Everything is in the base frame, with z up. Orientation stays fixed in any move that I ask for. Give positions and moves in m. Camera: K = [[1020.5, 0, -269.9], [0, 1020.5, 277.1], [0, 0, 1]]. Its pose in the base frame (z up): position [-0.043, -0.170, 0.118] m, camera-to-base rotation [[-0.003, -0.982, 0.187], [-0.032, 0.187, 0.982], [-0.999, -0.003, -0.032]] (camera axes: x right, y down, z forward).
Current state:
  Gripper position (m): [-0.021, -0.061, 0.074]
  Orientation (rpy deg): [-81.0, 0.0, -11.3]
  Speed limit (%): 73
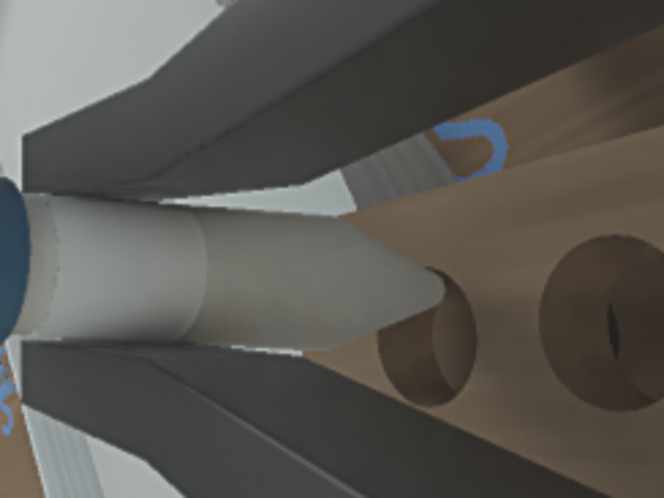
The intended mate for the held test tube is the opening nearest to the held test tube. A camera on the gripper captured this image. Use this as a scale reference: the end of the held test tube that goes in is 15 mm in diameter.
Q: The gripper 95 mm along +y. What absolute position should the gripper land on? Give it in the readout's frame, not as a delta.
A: [-0.021, 0.034, 0.074]
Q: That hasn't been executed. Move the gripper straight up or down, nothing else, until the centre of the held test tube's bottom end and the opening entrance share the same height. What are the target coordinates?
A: [-0.021, -0.061, 0.073]
